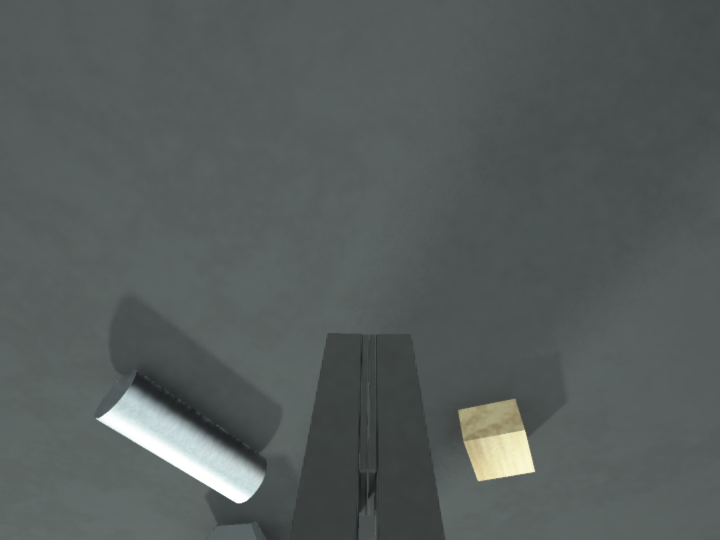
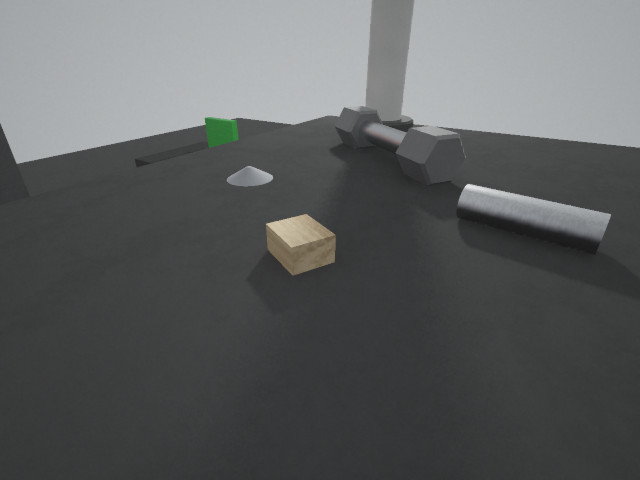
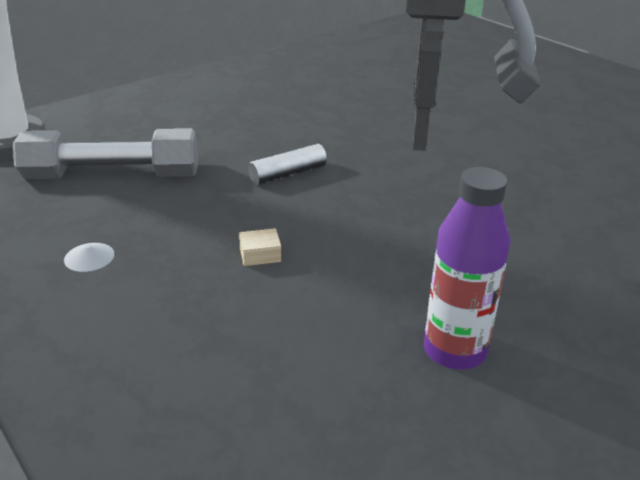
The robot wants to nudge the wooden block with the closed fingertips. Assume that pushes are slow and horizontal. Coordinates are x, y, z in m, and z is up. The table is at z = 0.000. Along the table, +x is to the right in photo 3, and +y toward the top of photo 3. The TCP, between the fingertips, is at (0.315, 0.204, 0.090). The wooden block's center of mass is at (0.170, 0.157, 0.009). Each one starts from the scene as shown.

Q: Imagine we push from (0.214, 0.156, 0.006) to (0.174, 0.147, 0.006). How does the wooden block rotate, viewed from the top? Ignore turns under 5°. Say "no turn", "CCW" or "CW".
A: CW

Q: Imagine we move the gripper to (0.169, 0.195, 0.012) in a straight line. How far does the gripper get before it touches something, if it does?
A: All the way

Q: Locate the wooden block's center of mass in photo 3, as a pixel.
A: (260, 247)

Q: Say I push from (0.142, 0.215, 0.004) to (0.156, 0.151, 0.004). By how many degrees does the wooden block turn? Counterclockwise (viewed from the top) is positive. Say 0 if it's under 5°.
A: 49

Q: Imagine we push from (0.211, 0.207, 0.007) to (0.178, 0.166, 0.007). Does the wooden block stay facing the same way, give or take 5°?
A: Yes
